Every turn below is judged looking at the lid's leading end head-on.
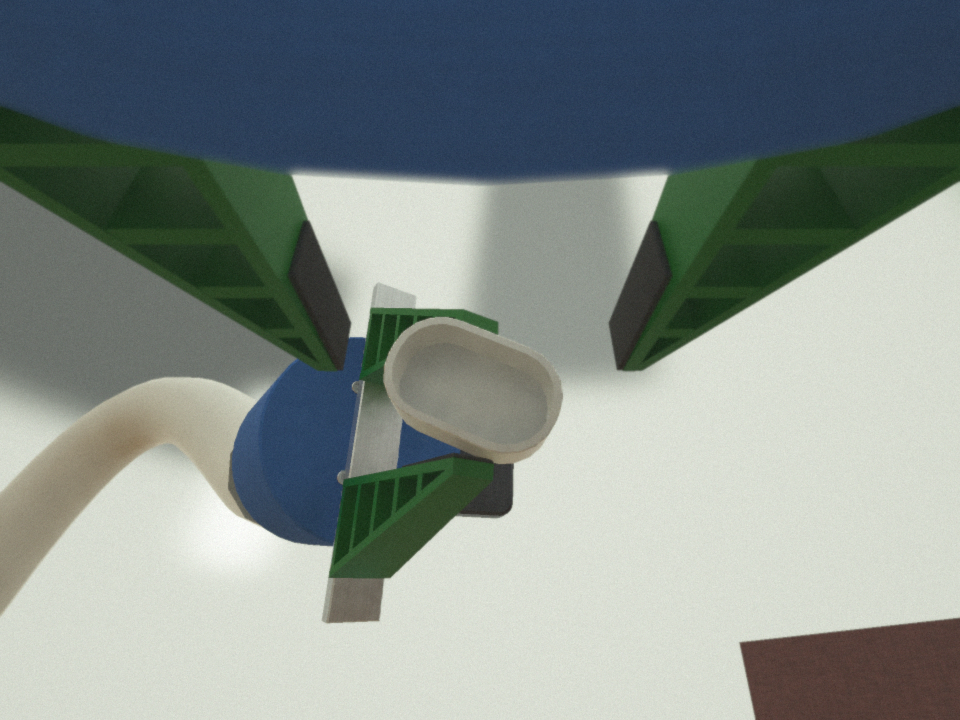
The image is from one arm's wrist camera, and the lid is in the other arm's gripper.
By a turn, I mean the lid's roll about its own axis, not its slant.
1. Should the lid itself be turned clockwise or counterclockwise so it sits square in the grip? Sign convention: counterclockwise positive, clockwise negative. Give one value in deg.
20.8

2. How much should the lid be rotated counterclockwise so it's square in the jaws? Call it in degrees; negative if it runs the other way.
20.8
